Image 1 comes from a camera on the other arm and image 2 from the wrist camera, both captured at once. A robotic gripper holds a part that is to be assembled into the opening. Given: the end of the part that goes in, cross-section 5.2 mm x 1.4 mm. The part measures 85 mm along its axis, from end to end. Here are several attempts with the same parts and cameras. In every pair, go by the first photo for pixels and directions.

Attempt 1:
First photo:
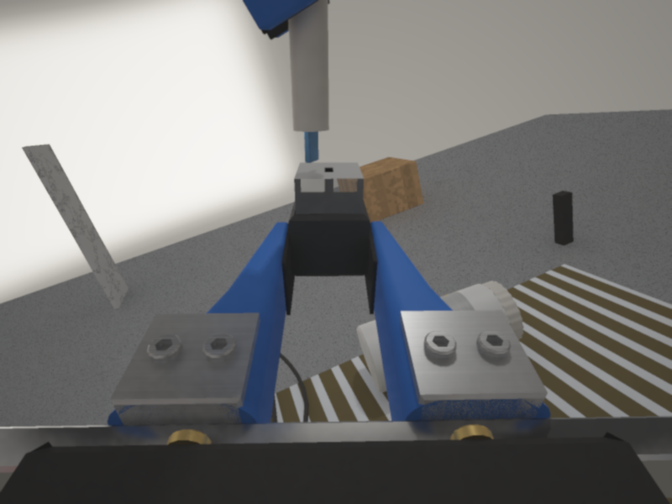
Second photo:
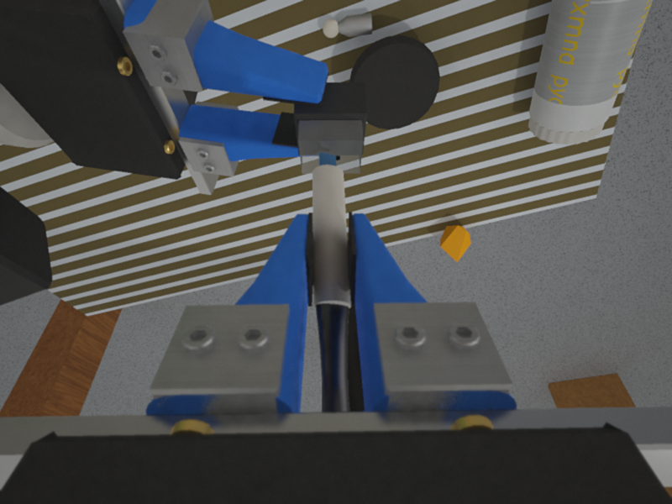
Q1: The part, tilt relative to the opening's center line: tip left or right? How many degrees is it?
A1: 0 degrees
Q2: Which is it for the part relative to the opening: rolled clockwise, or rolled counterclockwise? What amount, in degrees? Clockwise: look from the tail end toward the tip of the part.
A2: 23 degrees clockwise
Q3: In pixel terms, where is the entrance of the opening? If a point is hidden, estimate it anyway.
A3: [328, 169]
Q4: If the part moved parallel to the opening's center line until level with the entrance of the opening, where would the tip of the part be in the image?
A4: [312, 170]
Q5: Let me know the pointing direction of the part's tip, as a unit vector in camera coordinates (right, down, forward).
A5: [0.00, 0.92, 0.38]
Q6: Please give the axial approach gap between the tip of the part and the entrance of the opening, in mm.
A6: 2

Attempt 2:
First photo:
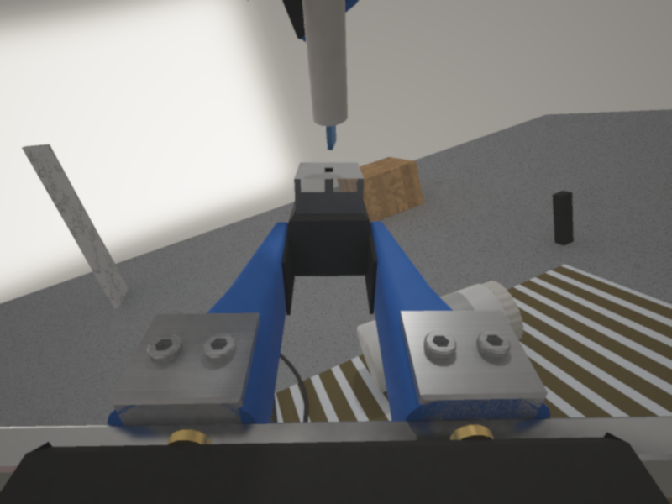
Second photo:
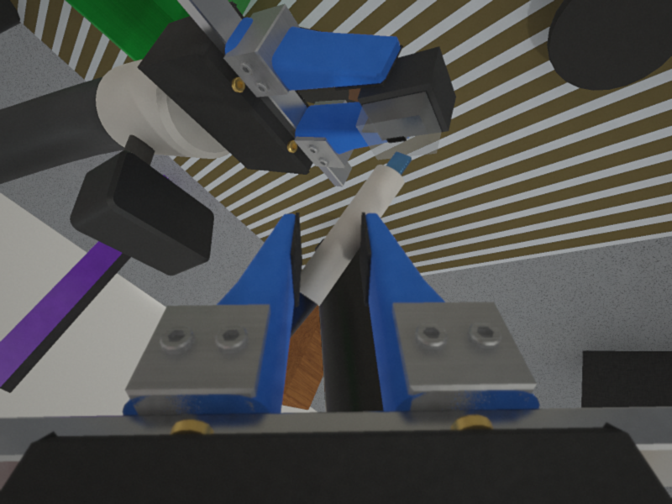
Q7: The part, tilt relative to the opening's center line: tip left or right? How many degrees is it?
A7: 3 degrees right
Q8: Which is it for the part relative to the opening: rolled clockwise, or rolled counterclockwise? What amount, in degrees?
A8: 13 degrees clockwise
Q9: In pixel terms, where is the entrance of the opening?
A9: [328, 169]
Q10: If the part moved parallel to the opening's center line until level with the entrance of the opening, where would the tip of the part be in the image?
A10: [332, 167]
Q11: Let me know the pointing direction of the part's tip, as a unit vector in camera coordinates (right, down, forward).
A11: [0.04, 0.72, 0.69]
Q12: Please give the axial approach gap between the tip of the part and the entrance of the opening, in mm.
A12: 5
